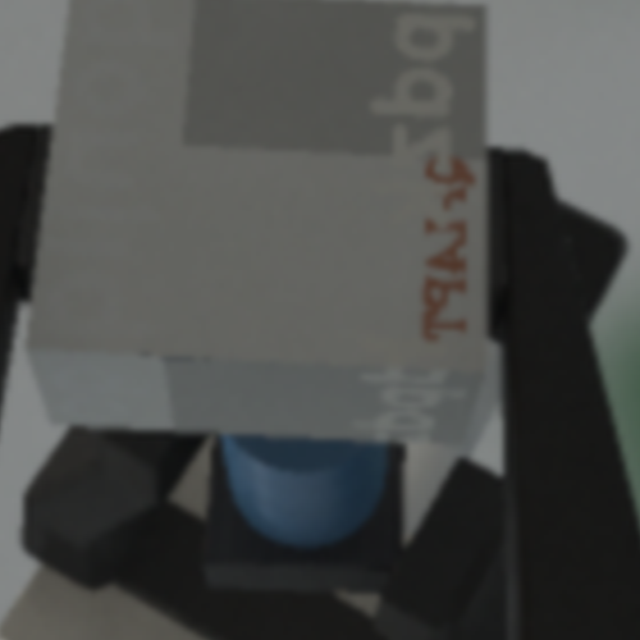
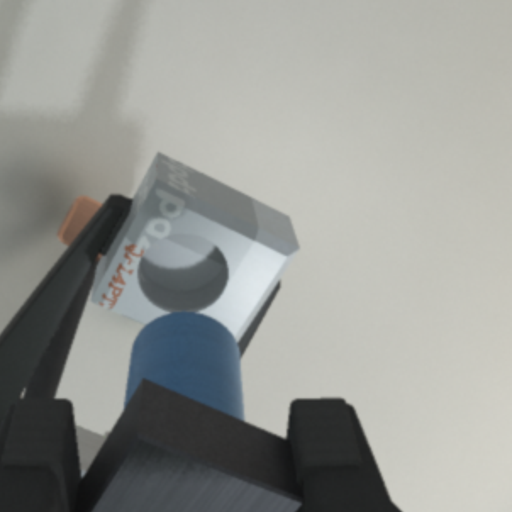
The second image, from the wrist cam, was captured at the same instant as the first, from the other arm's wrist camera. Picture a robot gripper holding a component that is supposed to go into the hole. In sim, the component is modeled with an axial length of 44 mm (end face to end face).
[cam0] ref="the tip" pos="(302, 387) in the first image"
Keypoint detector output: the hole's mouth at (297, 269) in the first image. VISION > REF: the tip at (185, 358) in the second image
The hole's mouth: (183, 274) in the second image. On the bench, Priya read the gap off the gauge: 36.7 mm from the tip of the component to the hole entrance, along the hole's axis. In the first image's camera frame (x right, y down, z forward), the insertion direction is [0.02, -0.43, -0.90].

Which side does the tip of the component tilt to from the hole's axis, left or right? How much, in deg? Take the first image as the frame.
left, 2 degrees
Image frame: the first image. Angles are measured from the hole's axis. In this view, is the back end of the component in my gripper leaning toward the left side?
No
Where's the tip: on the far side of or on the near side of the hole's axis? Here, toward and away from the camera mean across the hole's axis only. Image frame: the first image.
far side
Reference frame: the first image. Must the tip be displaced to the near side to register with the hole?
yes
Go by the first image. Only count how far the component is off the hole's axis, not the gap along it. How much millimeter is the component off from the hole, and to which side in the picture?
1.1 mm to the right
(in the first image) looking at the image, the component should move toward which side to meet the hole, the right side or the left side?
the left side
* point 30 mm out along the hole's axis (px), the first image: (293, 382)
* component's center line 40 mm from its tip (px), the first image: (308, 492)
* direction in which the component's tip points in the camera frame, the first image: [-0.01, -0.43, -0.90]
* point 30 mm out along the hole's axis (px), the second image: (185, 348)
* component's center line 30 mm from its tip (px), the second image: (182, 466)
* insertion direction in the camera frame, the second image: [-0.01, -0.53, 0.85]
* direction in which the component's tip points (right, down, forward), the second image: [0.02, -0.51, 0.86]
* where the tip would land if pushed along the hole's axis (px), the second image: (182, 266)
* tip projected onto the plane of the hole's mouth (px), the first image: (309, 252)
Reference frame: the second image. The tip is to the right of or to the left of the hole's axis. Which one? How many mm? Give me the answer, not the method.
0.0 mm
